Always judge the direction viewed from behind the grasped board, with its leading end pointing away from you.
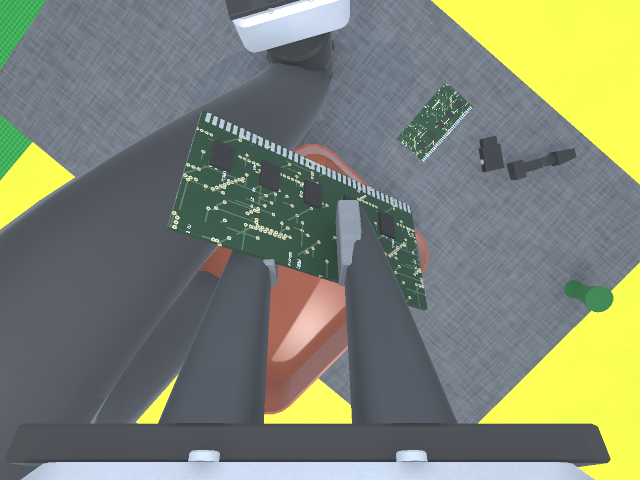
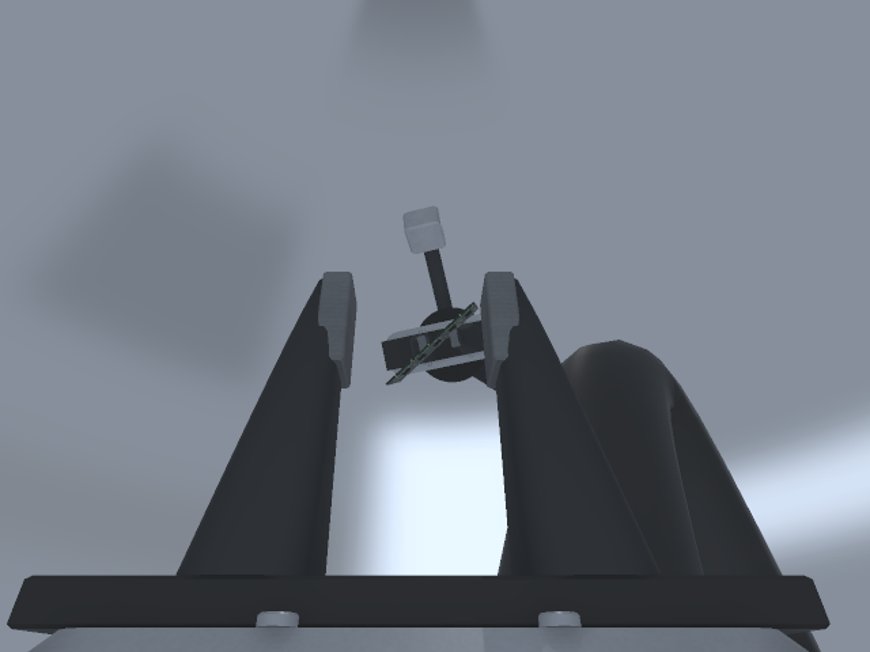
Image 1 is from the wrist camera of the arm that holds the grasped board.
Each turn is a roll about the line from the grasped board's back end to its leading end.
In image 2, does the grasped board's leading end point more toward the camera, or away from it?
toward
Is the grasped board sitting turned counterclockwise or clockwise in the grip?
clockwise
